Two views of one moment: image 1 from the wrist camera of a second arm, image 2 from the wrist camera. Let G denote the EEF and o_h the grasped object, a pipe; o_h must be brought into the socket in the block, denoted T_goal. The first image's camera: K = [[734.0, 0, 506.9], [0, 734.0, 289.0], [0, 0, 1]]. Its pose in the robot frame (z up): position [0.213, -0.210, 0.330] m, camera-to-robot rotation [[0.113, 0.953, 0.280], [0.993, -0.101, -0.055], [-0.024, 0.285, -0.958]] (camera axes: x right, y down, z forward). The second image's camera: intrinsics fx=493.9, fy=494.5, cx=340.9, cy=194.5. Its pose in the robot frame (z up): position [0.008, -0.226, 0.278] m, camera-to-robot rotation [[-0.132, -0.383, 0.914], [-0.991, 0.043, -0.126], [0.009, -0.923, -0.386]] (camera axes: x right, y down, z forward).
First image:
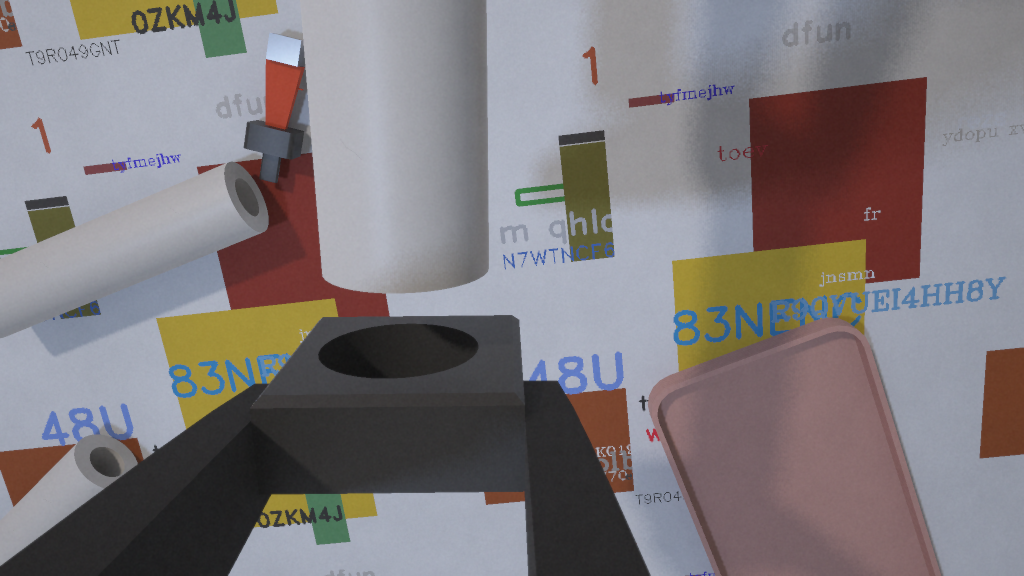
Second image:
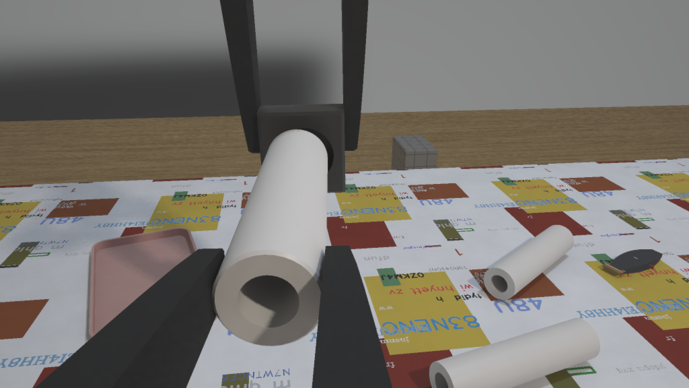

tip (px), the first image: (406, 268)
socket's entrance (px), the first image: (399, 348)
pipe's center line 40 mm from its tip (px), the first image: (396, 39)
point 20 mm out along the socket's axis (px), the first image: (394, 248)
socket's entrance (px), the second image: (304, 156)
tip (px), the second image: (297, 159)
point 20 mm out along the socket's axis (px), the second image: (303, 169)
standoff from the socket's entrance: 17.3 mm
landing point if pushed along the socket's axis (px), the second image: (299, 148)
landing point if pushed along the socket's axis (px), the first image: (410, 356)
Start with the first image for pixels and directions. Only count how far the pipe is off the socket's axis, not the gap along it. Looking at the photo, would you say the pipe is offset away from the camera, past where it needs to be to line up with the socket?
No
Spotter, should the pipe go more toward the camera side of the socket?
No
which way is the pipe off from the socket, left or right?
right
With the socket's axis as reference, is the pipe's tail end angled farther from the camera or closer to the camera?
closer
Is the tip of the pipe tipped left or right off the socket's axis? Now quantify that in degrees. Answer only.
0°
